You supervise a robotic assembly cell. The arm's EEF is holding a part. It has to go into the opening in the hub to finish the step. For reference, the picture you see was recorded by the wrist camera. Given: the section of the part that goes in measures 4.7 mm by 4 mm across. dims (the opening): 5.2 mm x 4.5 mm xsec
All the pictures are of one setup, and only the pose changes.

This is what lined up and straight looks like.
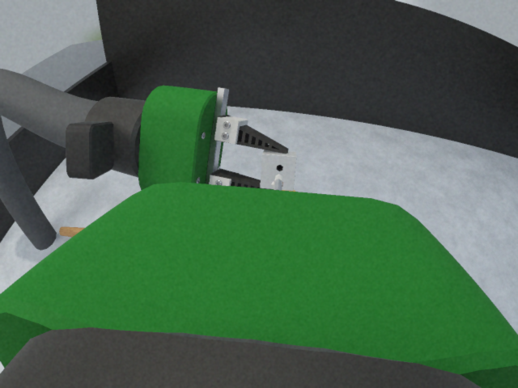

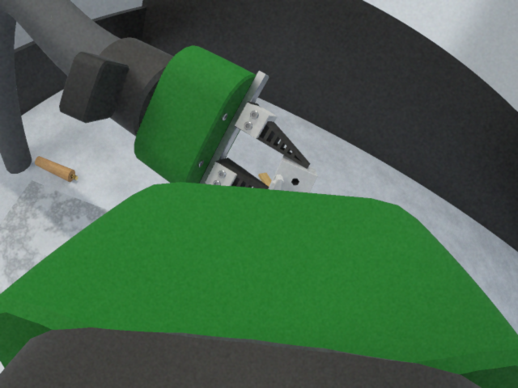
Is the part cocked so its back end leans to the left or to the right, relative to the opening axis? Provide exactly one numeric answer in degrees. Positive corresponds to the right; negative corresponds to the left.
2
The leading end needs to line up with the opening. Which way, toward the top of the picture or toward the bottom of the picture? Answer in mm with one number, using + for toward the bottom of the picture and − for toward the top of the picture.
2.5
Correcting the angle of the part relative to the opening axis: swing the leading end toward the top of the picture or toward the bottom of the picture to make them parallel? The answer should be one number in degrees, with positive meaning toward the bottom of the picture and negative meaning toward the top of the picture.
1
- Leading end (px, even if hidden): [278, 177]
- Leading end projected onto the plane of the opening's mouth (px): [278, 177]
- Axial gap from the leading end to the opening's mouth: 0.2 mm

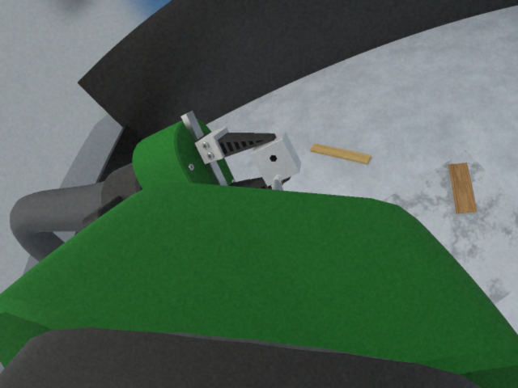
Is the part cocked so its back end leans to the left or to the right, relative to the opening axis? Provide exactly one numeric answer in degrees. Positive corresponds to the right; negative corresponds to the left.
2
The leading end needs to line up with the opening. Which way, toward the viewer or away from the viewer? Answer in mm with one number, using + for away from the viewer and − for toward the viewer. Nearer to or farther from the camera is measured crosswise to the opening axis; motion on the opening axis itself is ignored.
-6.6
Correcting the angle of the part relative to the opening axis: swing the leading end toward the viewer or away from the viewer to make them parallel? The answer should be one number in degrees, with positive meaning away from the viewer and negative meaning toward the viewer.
-9
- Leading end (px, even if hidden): [278, 177]
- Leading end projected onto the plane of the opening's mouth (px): [280, 171]
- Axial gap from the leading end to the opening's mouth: 10.5 mm

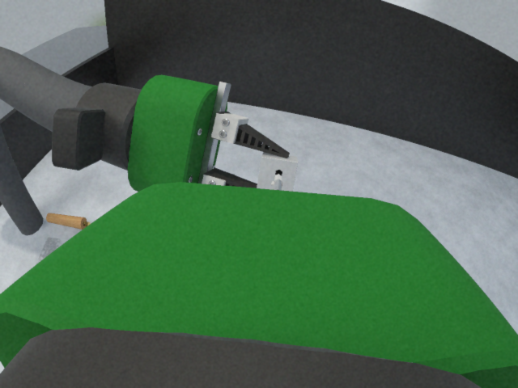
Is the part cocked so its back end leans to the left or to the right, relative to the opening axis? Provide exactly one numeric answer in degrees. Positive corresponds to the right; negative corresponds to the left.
0
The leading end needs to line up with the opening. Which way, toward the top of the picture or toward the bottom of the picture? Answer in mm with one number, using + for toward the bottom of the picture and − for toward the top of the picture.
0.1
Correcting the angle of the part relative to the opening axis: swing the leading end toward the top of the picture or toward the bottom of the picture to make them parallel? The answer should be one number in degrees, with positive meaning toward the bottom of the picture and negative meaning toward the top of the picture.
0
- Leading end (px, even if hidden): [278, 177]
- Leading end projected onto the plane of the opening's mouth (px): [278, 173]
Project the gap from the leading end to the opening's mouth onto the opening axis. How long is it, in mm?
Can't tell exactly when looking along the axis: probably 7 to 27 mm. A side view would settle it.
